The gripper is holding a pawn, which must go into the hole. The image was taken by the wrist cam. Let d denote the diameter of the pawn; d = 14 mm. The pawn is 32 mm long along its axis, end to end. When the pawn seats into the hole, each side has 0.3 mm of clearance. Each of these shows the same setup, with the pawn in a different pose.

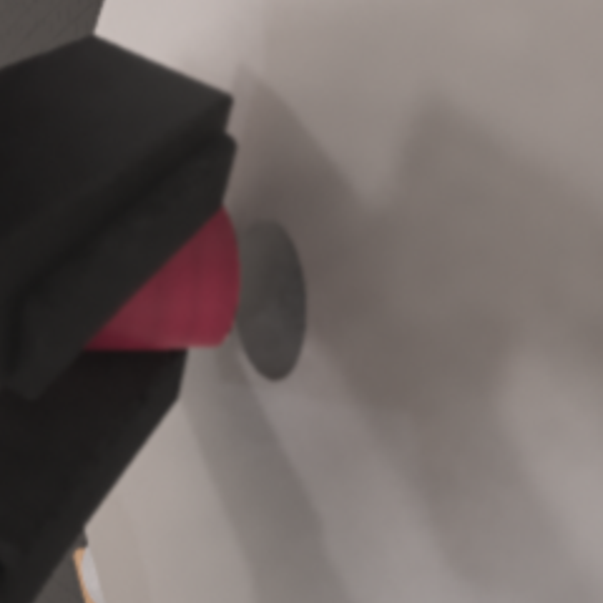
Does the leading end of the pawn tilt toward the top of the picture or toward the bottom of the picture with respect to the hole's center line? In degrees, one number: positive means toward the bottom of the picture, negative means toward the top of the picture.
1

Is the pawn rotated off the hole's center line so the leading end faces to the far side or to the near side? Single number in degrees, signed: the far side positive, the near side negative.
-4

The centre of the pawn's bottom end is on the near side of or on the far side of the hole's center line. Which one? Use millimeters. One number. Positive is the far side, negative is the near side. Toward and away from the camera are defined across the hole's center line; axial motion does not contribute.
4

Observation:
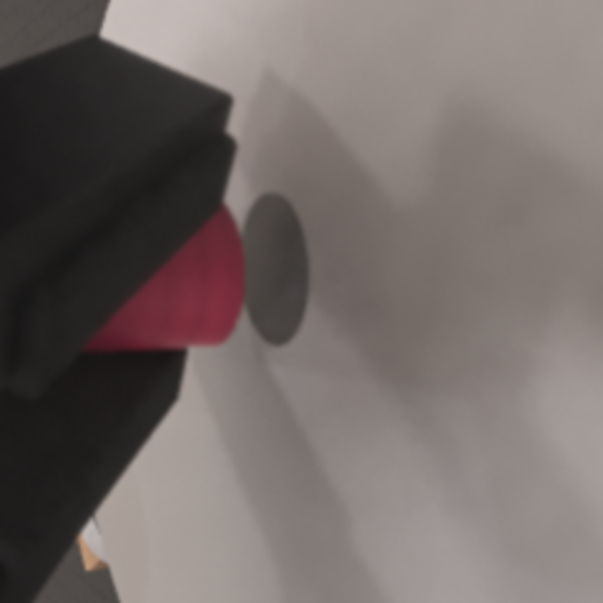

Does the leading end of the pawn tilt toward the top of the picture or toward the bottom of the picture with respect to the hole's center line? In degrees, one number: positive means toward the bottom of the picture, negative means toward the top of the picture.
0

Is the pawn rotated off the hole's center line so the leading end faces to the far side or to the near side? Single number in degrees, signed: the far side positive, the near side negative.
0

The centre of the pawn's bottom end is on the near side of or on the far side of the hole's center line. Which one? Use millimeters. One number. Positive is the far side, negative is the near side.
0

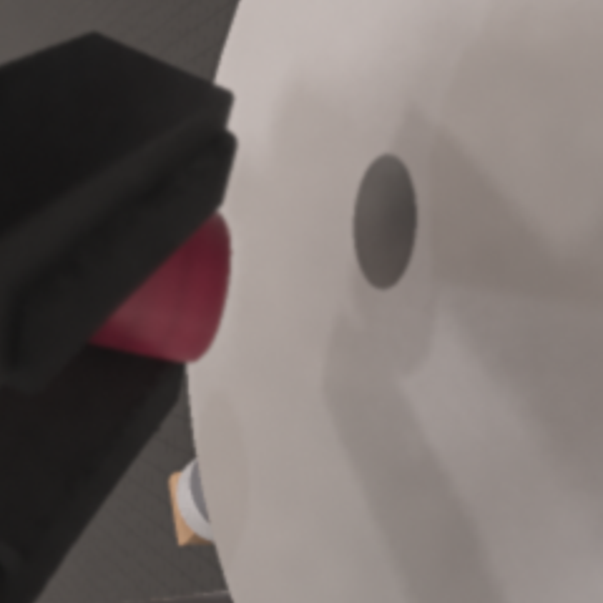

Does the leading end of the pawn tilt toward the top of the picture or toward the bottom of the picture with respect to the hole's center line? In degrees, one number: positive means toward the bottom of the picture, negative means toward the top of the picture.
9

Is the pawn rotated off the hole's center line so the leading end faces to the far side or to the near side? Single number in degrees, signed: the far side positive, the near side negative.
-2

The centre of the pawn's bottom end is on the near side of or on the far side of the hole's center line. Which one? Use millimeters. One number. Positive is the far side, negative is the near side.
-8

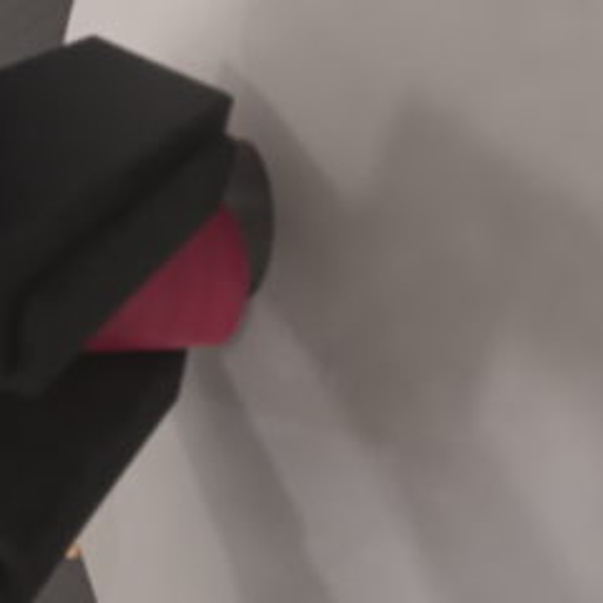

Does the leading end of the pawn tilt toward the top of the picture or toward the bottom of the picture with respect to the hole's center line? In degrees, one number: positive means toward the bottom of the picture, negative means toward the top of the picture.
0

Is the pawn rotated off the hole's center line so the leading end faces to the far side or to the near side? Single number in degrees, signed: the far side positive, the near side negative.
3

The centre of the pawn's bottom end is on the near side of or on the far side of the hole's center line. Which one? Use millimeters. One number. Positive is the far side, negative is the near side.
4

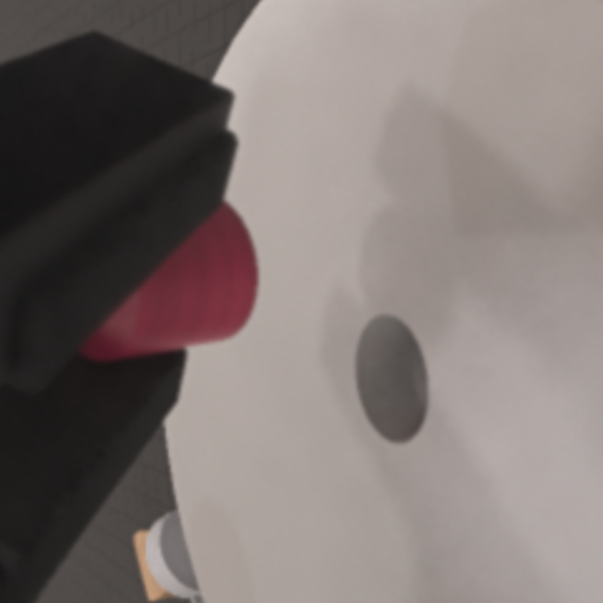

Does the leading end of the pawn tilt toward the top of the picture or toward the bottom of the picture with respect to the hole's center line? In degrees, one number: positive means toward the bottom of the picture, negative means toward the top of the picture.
-5

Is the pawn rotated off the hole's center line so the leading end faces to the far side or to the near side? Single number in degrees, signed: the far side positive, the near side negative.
18

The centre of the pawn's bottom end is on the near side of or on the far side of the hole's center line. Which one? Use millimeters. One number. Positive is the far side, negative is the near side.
-7

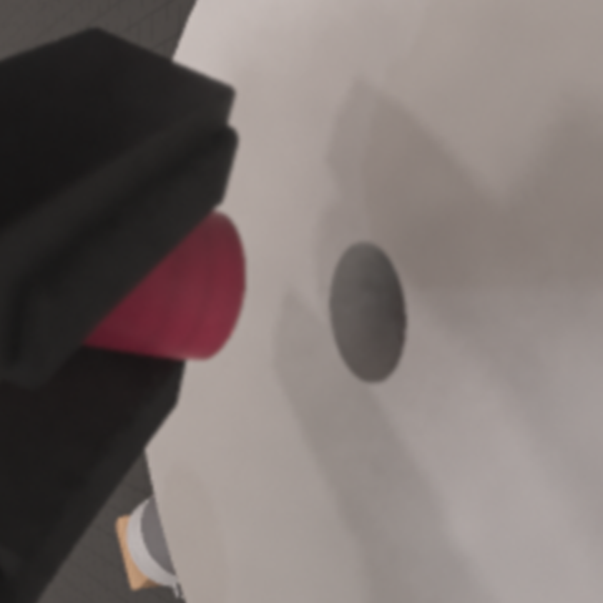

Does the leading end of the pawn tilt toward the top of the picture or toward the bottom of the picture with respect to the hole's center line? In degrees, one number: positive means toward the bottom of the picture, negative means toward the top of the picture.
9

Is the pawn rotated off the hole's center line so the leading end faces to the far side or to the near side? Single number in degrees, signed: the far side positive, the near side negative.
7

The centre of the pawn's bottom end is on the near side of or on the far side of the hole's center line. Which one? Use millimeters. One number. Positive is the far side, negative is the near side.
-1

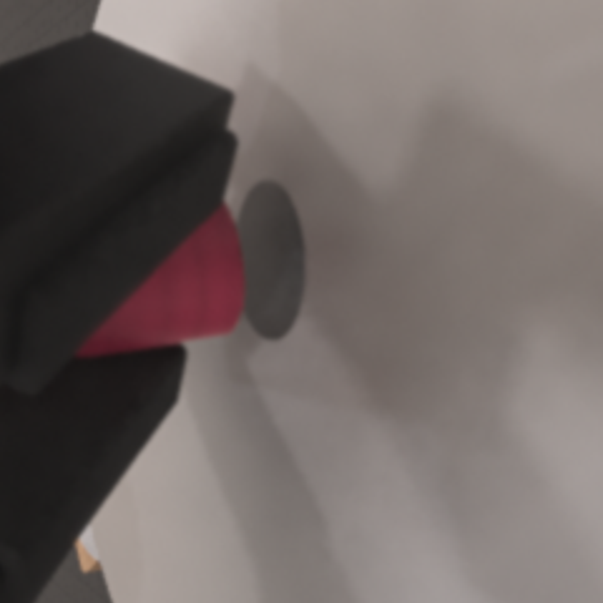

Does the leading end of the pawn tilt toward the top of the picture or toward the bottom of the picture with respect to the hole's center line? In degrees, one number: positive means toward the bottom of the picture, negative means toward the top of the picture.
-7

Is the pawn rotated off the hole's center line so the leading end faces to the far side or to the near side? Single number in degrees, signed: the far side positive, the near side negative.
-4

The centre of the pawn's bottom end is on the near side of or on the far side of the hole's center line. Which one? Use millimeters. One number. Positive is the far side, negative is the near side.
3
